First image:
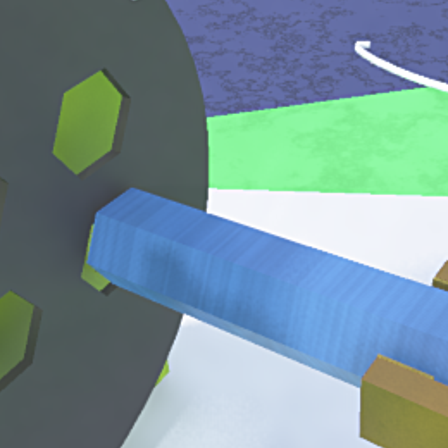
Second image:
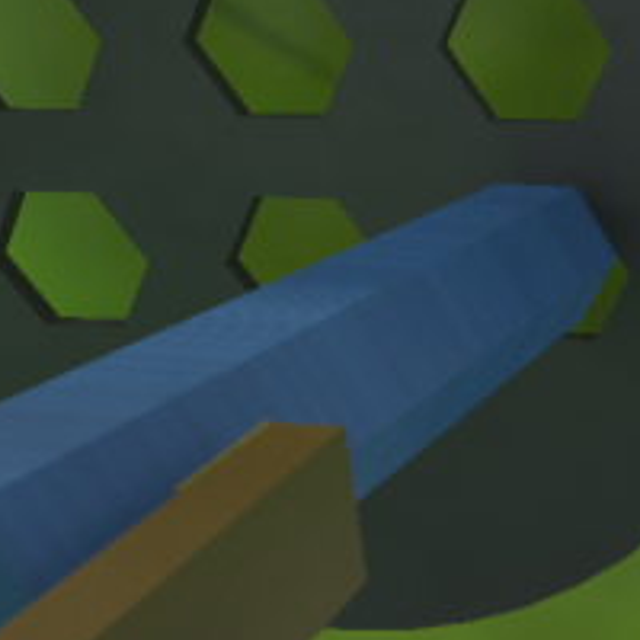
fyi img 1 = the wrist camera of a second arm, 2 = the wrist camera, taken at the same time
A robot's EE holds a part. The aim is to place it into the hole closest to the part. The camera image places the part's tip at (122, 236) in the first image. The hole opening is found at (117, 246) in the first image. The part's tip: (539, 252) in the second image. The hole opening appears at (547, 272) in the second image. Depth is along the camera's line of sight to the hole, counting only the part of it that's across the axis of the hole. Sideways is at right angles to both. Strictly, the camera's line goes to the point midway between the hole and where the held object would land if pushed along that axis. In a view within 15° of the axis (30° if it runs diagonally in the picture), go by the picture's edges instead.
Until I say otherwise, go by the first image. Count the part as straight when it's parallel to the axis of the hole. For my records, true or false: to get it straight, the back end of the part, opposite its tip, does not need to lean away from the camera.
False
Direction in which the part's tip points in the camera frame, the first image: [-0.80, -0.23, 0.55]
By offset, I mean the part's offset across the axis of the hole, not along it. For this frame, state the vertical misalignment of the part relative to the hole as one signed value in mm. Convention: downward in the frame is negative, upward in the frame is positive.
+4.1 mm
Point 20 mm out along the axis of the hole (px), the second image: (507, 307)
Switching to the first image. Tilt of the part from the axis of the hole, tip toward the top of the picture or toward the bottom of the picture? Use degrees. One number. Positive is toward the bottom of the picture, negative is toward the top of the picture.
1
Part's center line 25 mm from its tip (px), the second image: (482, 287)
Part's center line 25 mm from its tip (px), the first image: (177, 256)
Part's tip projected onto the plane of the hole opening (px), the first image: (115, 233)
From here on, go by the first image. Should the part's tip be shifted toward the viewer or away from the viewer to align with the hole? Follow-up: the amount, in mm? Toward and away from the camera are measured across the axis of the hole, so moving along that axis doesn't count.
4.3 mm away
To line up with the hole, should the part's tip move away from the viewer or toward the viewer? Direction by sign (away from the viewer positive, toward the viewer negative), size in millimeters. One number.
4.3
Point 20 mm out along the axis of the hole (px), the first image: (162, 265)
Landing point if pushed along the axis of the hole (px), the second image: (545, 247)
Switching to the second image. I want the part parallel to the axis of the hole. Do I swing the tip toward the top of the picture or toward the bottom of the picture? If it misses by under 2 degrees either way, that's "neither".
Up
